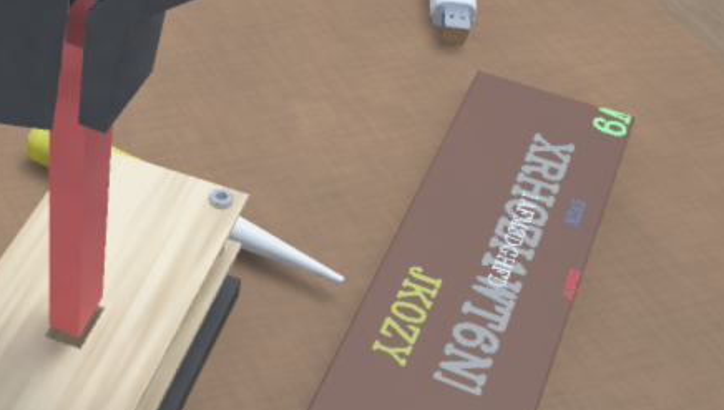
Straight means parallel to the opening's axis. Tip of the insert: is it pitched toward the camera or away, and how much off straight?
Away, 8°
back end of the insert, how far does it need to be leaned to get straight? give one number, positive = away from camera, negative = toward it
+8°
